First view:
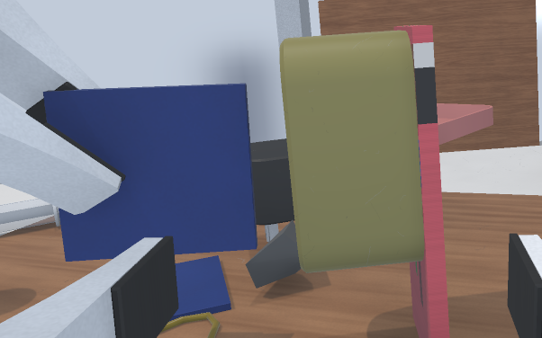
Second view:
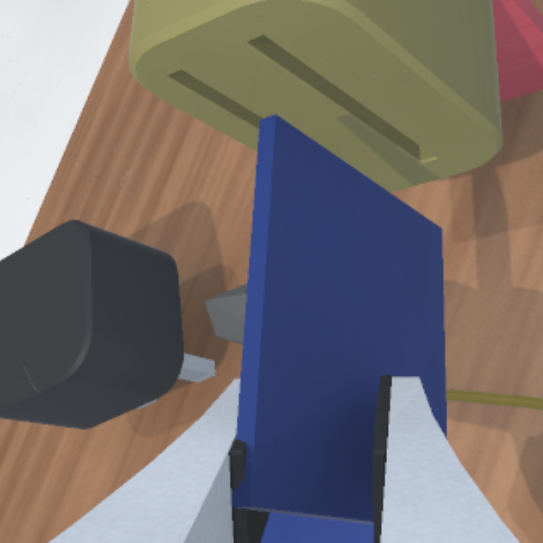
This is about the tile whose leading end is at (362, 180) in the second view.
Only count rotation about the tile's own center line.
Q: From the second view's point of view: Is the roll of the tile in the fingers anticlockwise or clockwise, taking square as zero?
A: anticlockwise
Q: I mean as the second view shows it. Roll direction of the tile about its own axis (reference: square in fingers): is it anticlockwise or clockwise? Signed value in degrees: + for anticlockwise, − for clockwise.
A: +30.6
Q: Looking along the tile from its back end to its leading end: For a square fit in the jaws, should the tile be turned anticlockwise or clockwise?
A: clockwise
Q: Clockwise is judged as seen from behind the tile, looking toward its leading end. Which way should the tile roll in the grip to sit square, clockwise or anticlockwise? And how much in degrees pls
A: clockwise, 30.6°
